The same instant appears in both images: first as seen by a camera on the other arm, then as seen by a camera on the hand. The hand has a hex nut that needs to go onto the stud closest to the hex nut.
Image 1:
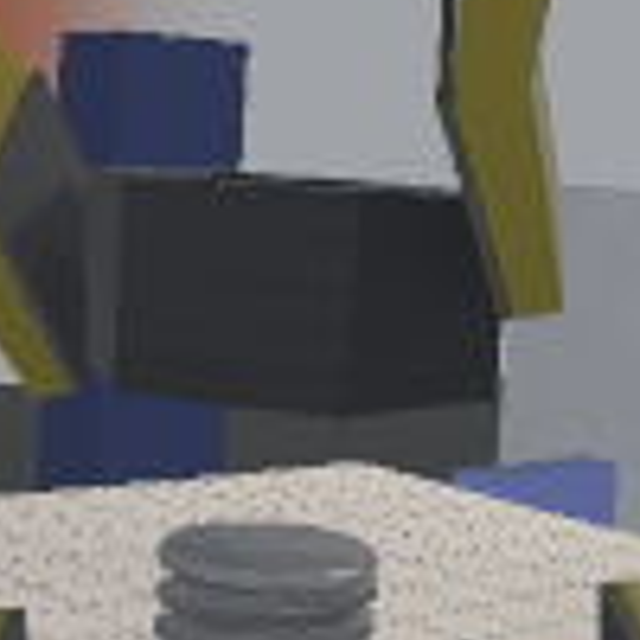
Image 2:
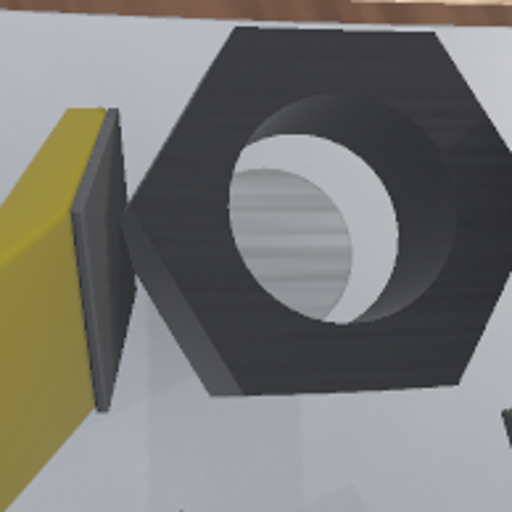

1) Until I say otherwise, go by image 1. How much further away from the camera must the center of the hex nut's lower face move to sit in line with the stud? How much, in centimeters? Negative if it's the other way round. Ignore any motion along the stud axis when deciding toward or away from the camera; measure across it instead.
0.0
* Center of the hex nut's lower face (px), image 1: (280, 379)
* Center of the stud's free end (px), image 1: (269, 545)
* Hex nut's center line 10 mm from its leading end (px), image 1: (288, 262)
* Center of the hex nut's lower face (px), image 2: (299, 233)
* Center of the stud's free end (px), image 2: (268, 252)
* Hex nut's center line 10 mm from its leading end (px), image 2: (325, 218)
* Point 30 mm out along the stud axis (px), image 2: (339, 208)
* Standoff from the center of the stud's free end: 1.5 cm
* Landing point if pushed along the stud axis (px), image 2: (269, 252)
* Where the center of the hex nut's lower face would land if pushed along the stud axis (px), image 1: (269, 545)
